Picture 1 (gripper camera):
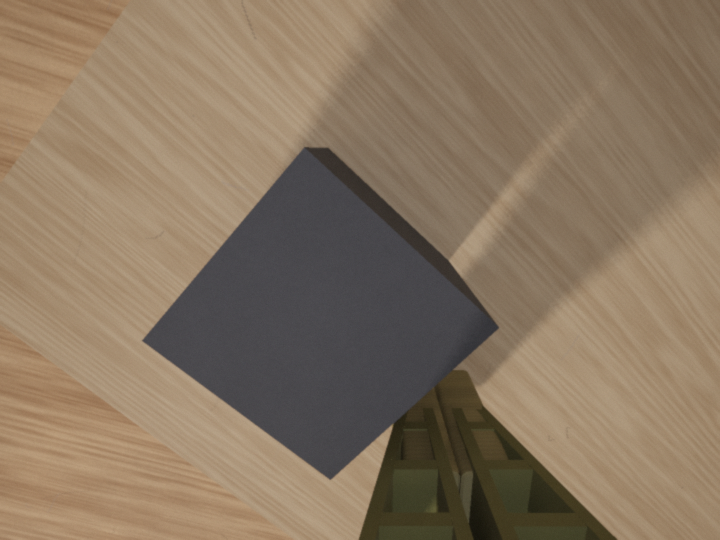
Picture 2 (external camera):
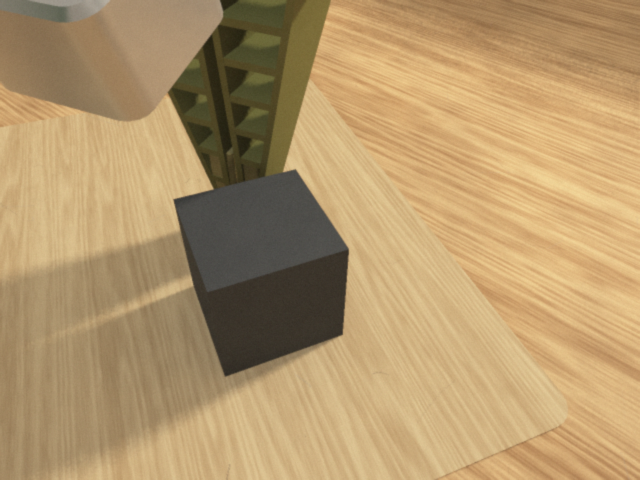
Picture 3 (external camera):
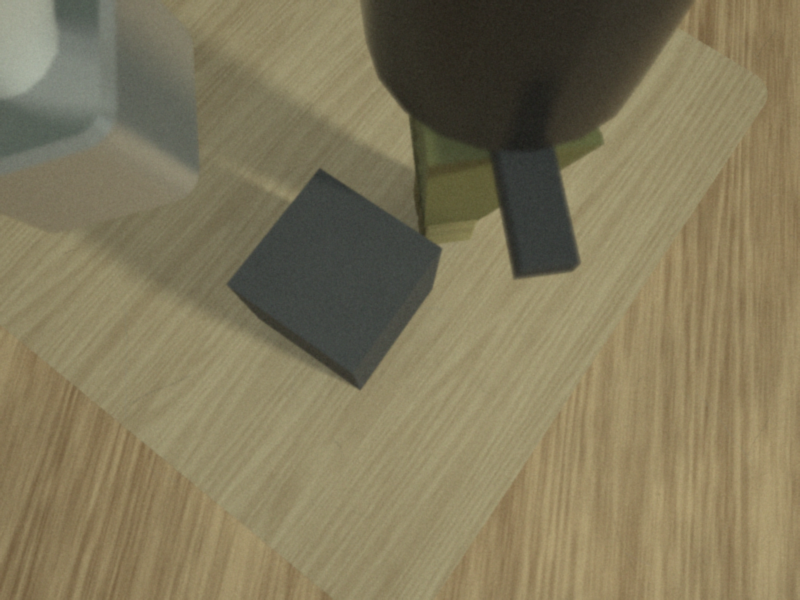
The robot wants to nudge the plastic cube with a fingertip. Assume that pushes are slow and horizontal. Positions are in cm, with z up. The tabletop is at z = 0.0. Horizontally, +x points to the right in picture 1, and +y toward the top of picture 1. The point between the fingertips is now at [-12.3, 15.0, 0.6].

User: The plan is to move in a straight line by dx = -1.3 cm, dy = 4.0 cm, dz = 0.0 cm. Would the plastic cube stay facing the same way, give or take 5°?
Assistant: No.

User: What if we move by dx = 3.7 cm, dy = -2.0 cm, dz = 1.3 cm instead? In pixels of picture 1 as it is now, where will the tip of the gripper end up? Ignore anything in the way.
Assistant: [565, 487]

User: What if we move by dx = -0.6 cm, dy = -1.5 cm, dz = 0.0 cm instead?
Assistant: [407, 439]

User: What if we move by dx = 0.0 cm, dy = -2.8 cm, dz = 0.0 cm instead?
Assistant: [424, 474]

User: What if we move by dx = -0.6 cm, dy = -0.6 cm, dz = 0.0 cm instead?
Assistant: [408, 415]
